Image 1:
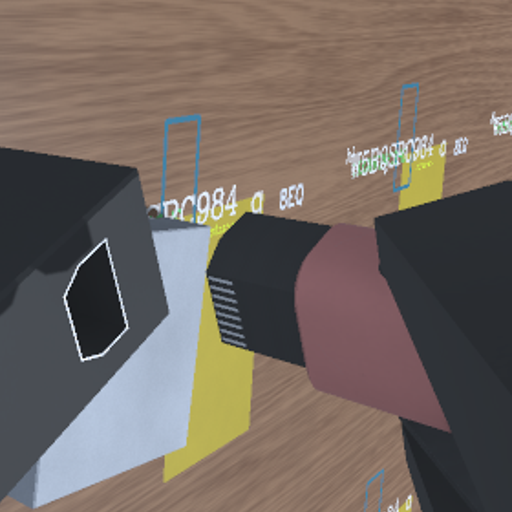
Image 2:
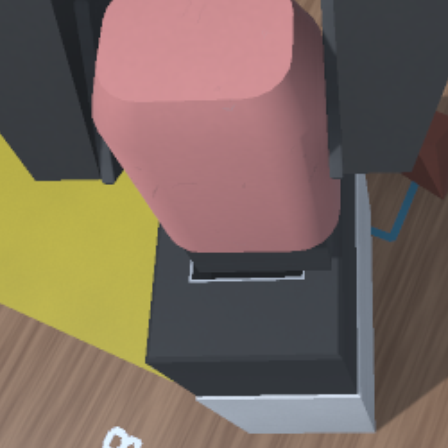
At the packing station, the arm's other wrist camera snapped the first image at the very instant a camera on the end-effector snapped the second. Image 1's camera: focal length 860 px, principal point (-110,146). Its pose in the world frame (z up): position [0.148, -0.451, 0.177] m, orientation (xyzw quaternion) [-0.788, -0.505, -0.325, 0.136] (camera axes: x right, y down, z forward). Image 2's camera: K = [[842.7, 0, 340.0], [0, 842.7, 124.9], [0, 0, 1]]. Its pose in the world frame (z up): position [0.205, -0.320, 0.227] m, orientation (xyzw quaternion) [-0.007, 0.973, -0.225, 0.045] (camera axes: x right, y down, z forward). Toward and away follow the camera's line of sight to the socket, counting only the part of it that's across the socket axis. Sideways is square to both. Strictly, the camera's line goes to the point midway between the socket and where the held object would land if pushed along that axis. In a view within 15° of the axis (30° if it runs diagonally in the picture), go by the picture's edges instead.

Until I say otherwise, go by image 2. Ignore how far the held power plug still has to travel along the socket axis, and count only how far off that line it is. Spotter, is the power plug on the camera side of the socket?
Yes
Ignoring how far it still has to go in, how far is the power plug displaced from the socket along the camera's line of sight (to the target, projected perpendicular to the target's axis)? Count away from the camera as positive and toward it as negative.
-8 mm
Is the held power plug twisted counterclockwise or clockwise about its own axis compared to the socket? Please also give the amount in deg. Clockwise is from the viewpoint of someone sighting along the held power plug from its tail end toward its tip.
0.0 deg
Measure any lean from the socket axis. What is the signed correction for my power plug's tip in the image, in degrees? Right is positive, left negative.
2.2°
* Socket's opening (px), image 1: (95,306)
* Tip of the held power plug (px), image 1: (234,284)
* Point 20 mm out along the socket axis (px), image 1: (208,341)
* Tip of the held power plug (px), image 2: (267,229)
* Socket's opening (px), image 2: (248,242)
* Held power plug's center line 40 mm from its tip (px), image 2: (211,81)
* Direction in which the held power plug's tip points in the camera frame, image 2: [0.06, 0.46, 0.88]
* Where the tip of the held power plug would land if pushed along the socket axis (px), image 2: (289,275)
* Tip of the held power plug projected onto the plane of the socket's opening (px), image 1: (106,252)
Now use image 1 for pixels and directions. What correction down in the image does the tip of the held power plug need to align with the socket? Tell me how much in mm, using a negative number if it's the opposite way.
9
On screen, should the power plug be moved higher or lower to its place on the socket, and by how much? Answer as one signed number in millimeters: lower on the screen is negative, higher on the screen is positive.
-9 mm
